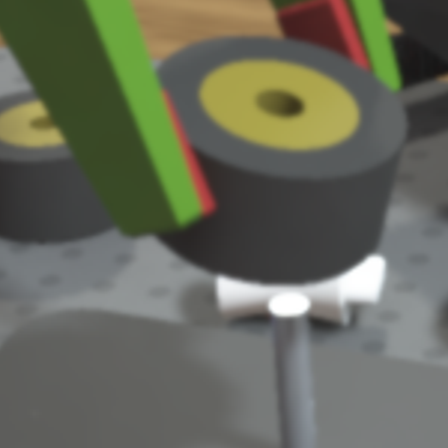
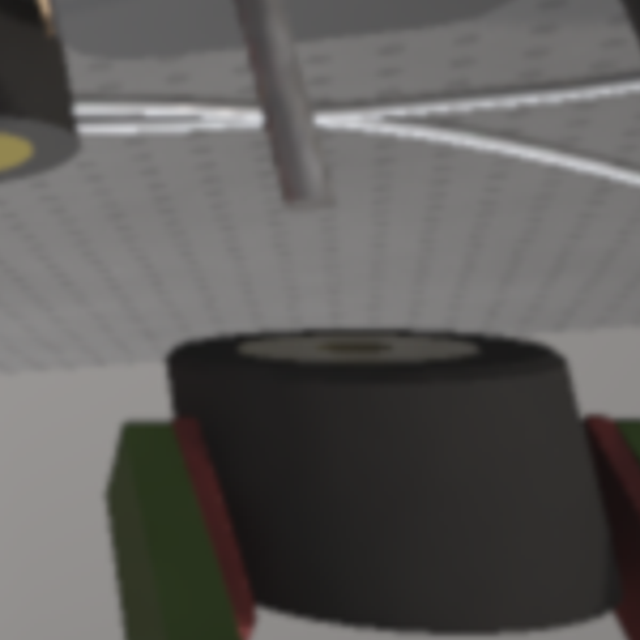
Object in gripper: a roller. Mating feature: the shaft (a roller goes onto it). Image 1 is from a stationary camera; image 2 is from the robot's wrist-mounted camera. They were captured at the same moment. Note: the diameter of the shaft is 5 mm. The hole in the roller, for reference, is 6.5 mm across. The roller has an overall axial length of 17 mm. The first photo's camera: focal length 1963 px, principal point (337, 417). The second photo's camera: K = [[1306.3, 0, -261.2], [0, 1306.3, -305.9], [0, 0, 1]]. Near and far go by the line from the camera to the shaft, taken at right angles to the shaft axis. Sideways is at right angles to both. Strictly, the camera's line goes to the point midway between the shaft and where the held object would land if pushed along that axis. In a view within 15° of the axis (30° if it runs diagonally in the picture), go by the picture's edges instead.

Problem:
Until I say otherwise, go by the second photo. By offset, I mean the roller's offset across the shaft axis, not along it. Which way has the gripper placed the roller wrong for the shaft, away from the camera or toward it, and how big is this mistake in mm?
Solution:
Toward the camera, 3.5 mm.

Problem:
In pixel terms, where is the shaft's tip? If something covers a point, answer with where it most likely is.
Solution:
(310, 204)

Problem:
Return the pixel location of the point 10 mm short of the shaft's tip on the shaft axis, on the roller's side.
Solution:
(339, 315)

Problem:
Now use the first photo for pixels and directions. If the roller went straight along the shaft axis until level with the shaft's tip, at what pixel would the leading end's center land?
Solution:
(265, 300)

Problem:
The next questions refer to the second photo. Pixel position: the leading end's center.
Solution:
(353, 347)

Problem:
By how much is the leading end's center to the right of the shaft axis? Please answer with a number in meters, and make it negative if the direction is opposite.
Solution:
0.0005

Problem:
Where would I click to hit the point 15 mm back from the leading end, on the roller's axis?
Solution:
(390, 540)

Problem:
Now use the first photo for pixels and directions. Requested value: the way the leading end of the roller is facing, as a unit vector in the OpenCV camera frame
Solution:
[-0.18, 0.75, 0.64]

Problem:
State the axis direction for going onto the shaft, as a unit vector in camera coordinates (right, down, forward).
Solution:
[0.04, 0.84, 0.54]

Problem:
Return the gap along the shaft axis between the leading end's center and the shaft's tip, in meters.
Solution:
0.0132 m

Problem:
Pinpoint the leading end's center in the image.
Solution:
(259, 214)

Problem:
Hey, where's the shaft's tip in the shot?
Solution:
(289, 304)

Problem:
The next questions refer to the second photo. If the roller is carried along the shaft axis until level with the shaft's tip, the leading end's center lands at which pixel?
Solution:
(314, 195)

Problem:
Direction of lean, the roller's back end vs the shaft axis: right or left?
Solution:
Left

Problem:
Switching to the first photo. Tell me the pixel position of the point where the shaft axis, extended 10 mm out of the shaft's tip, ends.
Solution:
(284, 239)

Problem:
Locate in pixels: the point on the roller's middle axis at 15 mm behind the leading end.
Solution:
(277, 119)

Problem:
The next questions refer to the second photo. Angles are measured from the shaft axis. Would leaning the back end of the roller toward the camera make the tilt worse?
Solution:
No

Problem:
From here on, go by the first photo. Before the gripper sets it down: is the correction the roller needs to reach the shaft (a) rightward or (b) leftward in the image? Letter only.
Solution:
a

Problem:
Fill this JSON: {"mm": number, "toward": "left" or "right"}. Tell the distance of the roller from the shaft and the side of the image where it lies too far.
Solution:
{"mm": 3.2, "toward": "left"}

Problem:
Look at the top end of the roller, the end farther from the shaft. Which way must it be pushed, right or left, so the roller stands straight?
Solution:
Left
